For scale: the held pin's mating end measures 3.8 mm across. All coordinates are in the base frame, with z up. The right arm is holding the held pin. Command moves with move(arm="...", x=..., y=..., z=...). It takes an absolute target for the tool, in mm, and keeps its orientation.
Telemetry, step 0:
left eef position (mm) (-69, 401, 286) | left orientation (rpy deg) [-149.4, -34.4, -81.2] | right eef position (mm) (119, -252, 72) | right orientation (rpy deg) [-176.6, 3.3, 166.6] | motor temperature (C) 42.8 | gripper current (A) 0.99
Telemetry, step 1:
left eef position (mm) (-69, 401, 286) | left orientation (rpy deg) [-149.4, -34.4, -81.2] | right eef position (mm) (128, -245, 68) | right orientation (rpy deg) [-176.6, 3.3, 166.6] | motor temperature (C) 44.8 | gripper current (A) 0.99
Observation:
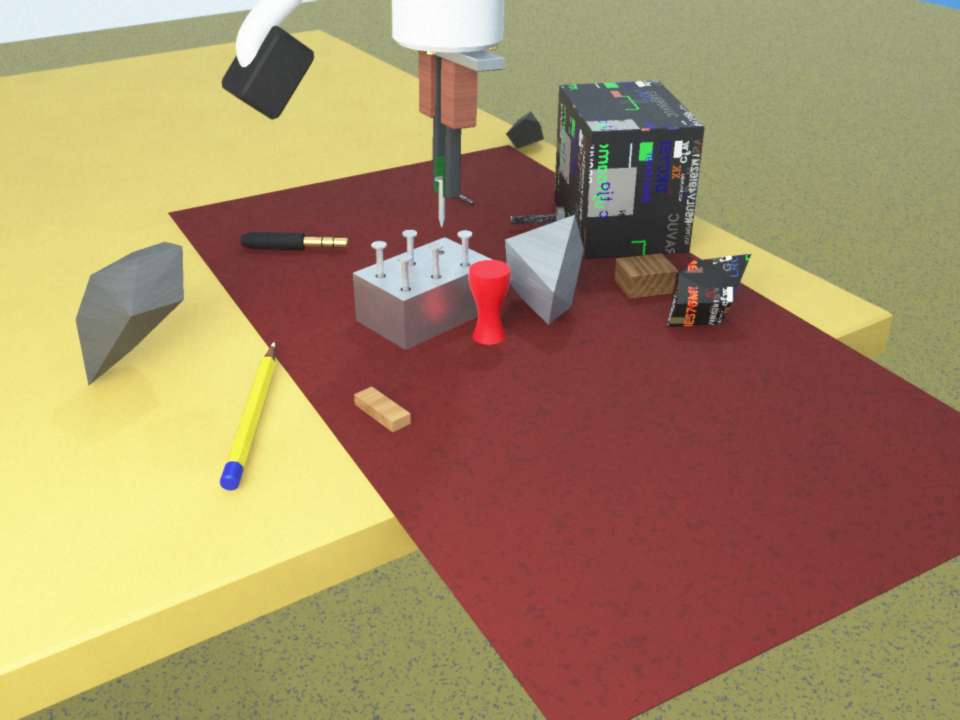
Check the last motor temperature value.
44.8 C
